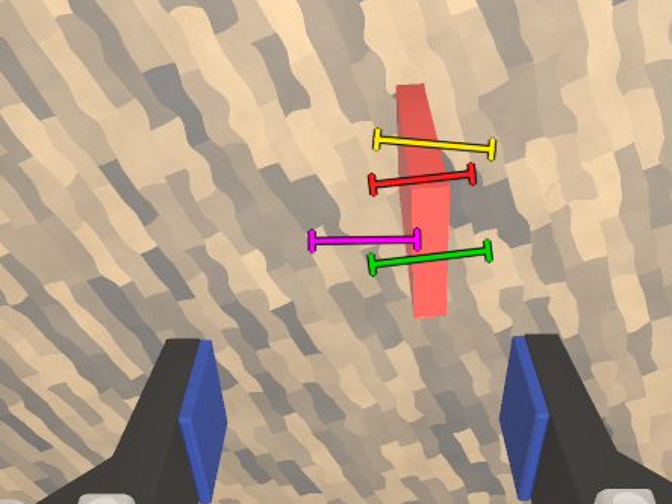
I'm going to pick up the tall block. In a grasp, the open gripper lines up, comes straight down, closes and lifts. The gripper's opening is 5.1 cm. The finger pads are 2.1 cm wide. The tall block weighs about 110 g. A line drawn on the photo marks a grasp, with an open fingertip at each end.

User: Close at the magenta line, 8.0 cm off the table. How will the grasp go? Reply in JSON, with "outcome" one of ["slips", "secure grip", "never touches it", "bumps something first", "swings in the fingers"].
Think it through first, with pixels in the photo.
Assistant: Open fingertips: (312, 241) and (417, 239)
Way in: a finger hits the tall block at (425, 263).
Answer: {"outcome": "bumps something first"}
